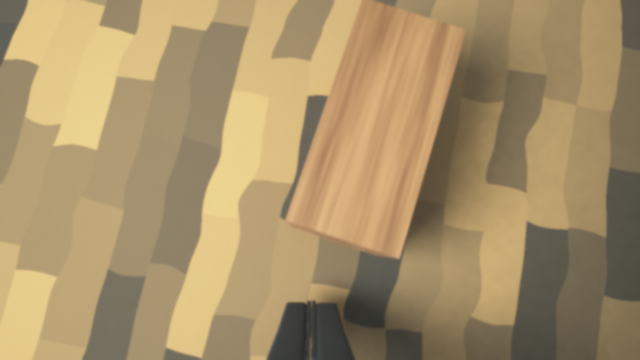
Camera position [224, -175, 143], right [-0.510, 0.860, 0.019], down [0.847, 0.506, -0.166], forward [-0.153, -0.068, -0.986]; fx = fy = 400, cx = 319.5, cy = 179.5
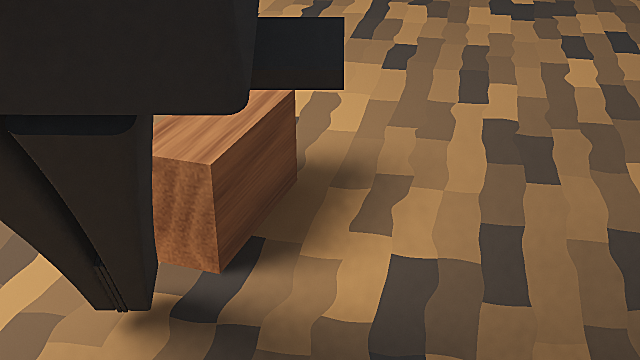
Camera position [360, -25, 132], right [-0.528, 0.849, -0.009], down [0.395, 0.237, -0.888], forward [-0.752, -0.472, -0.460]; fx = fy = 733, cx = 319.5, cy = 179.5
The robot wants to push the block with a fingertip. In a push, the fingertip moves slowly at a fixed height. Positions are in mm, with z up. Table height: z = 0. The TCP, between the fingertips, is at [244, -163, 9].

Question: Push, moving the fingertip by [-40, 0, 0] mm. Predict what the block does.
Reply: It slides, and turns counterclockwise by about 15° (seen from above).

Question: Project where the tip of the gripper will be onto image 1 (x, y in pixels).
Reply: [372, 214]

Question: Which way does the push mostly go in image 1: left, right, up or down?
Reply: up

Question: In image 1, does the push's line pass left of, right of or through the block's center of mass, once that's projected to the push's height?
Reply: Right of it

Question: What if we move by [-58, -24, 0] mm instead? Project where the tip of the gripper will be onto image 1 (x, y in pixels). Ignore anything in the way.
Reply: [338, 133]

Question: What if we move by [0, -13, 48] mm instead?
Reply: [256, 330]
